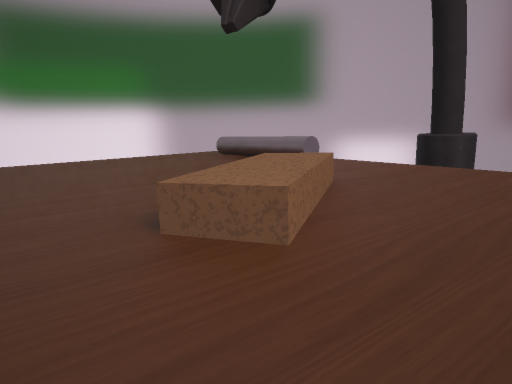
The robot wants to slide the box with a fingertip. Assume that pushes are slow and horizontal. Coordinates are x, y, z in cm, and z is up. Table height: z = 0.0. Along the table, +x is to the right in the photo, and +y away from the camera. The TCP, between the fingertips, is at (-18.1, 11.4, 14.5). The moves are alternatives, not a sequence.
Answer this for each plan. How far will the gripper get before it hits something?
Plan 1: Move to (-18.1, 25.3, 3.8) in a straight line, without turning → All the way
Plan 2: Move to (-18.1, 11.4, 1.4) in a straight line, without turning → All the way
